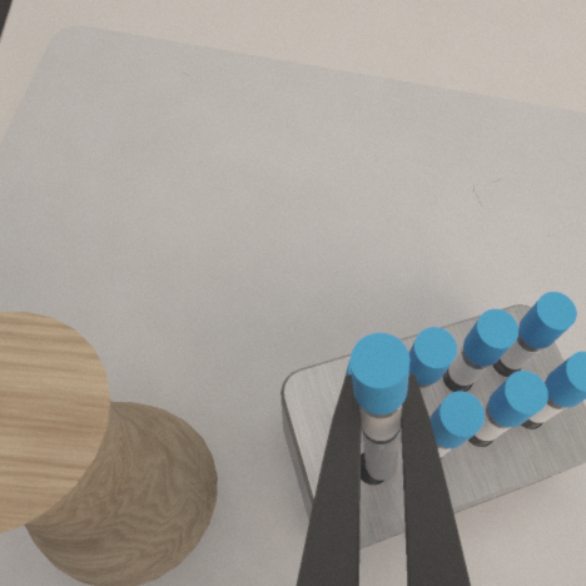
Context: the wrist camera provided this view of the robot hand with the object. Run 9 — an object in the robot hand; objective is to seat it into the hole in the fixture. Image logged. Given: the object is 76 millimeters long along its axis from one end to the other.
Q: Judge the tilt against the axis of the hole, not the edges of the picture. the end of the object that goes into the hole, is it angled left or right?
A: right
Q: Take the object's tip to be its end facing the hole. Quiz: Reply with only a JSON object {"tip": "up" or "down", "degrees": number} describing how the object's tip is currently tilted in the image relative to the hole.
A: {"tip": "down", "degrees": 4.3}
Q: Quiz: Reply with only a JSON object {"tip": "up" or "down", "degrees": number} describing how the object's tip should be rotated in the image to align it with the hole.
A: {"tip": "up", "degrees": 4.3}
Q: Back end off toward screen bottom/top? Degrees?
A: Toward screen top, 4.3°
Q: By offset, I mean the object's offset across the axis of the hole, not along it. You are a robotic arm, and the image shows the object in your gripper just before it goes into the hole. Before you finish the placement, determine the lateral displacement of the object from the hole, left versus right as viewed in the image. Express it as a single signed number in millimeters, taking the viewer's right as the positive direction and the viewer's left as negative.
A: +1.9 mm
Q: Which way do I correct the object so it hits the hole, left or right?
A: left
